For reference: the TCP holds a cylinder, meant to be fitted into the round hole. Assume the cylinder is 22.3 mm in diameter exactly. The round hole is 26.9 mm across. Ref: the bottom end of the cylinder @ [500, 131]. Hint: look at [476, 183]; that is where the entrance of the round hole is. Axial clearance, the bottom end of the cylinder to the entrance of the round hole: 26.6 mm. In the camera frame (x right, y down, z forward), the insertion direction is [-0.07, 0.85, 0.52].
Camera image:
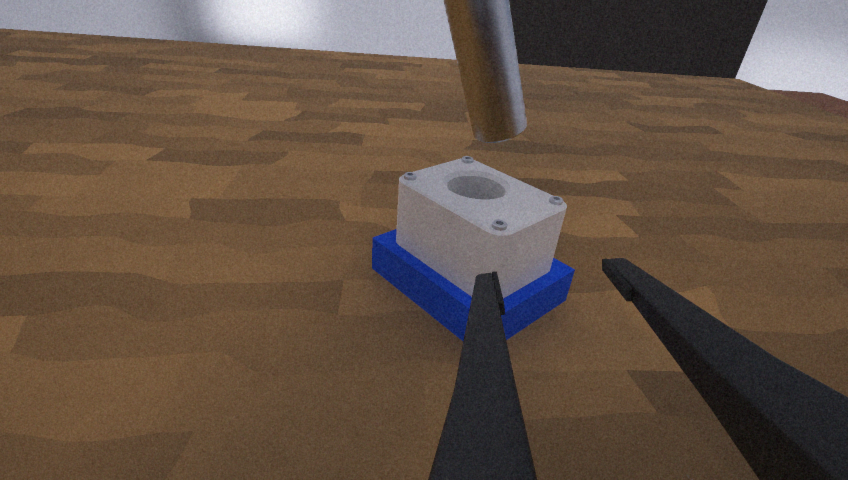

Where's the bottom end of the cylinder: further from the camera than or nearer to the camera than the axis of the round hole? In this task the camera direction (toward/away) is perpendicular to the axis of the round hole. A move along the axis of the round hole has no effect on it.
nearer

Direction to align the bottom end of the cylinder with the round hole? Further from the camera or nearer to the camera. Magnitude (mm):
further, 3.7 mm

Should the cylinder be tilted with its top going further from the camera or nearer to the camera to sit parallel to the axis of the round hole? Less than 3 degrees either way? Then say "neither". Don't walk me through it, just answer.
further

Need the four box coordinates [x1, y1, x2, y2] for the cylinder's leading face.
[476, 120, 524, 143]

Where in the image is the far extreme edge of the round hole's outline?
[478, 172]

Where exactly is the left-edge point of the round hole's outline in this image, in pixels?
[447, 179]

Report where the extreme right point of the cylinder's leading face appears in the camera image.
[524, 127]

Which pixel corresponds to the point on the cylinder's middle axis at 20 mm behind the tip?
[491, 84]

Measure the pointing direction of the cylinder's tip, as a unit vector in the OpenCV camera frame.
[0.26, 0.78, 0.57]

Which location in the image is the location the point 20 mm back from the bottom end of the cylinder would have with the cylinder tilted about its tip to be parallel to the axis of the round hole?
[508, 81]

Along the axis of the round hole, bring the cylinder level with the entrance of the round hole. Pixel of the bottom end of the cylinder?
[490, 189]
